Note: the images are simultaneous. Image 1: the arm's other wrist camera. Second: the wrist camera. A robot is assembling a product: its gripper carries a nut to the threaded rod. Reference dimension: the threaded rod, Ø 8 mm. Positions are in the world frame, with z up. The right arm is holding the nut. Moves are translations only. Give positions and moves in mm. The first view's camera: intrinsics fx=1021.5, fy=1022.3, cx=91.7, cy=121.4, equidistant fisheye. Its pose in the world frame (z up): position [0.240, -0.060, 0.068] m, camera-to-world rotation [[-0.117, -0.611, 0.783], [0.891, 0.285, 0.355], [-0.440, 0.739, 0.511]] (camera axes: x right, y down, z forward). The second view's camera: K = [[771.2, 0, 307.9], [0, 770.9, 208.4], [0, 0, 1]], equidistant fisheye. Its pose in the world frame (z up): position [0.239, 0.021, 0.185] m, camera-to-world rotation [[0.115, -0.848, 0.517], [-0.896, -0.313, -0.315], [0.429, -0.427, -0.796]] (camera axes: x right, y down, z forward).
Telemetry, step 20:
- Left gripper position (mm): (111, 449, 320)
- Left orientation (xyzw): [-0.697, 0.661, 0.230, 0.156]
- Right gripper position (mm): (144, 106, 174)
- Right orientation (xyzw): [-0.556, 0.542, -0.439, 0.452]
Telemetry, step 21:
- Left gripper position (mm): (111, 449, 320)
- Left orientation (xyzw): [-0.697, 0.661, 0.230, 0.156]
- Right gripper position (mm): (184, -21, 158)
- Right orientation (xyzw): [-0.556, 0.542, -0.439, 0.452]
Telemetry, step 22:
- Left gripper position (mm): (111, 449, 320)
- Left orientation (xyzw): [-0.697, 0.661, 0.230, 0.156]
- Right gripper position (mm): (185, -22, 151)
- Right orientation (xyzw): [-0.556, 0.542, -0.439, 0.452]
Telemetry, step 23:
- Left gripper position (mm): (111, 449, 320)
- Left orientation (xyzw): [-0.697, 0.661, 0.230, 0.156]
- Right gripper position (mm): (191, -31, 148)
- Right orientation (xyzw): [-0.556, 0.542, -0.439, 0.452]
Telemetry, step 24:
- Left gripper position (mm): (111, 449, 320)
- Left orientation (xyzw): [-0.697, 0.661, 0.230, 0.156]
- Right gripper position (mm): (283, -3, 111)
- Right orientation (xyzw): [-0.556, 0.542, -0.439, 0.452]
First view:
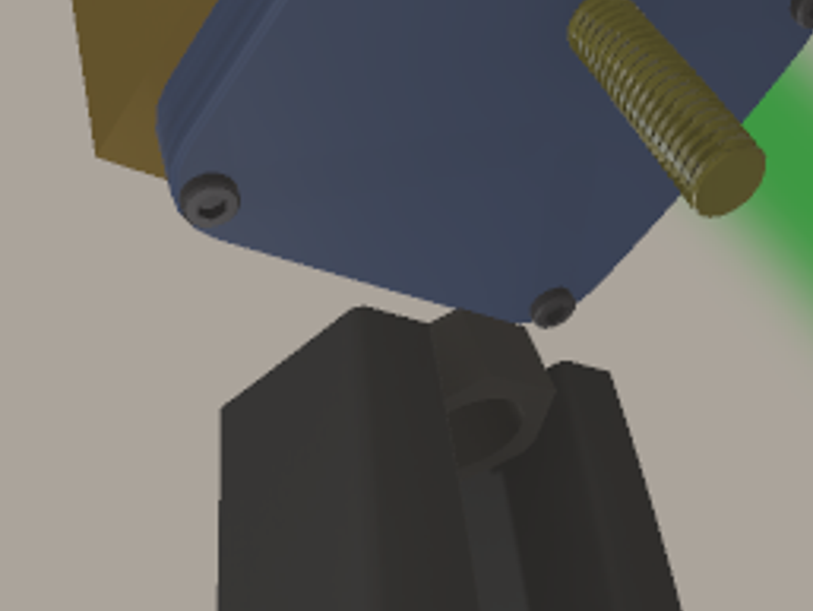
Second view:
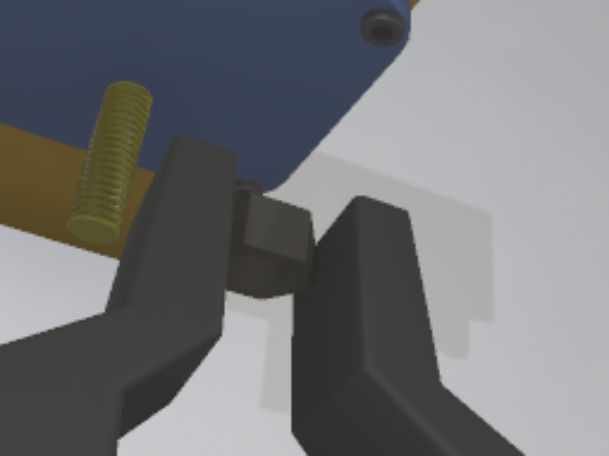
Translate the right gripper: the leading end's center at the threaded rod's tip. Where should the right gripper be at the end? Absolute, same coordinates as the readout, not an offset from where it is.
(286, 14, 88)

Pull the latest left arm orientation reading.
[-0.697, 0.661, 0.230, 0.156]

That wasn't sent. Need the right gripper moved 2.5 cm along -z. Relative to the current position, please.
(0, 0, -25)
